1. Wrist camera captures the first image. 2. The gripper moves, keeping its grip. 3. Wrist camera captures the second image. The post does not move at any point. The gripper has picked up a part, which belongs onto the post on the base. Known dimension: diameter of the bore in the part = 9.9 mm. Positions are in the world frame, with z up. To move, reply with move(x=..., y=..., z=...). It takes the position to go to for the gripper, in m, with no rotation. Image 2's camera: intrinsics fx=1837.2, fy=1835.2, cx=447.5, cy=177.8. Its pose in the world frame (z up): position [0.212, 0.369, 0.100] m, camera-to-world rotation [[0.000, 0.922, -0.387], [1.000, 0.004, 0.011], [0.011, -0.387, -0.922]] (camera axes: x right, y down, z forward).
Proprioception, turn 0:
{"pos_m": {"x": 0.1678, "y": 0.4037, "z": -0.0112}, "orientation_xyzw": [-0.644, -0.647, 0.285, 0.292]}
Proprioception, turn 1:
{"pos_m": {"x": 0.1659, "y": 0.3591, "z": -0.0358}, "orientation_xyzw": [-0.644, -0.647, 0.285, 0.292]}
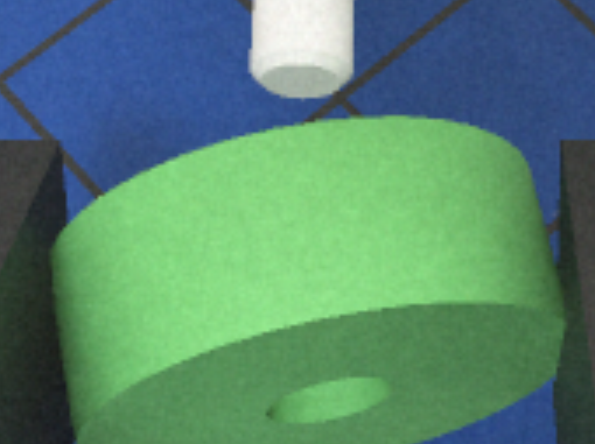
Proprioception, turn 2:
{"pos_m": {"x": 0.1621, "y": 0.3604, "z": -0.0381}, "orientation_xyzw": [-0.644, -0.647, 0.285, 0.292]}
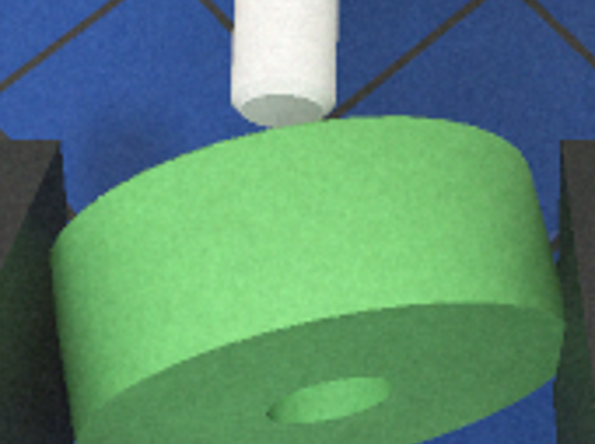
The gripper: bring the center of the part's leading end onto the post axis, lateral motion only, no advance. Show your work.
Now at {"x": 0.1621, "y": 0.3604, "z": -0.0381}
Move by {"x": 0.0000, "y": -0.0012, "z": 0.0010}
x: 0.1621 + 0.0000 = 0.1621
y: 0.3604 - 0.0012 = 0.3592
z: -0.0381 + 0.0010 = -0.0371
Answer: move(x=0.1621, y=0.3592, z=-0.0371)
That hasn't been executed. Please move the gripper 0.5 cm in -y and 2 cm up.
move(x=0.1621, y=0.3554, z=-0.0181)
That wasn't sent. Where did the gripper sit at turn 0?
{"x": 0.1678, "y": 0.4037, "z": -0.0112}
